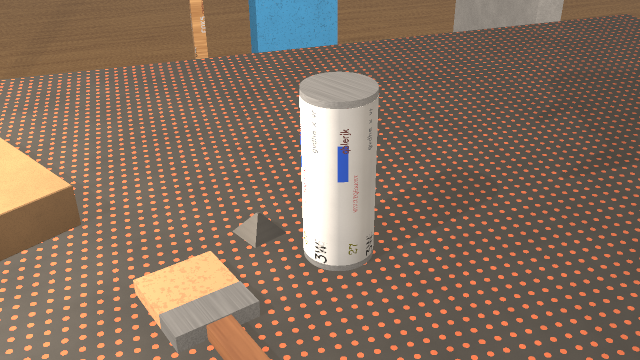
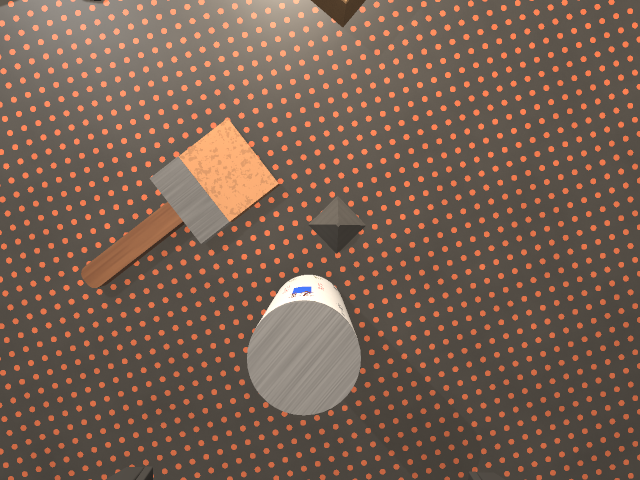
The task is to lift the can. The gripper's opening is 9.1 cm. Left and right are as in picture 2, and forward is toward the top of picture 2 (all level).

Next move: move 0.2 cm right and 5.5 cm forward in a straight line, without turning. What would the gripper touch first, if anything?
Nothing
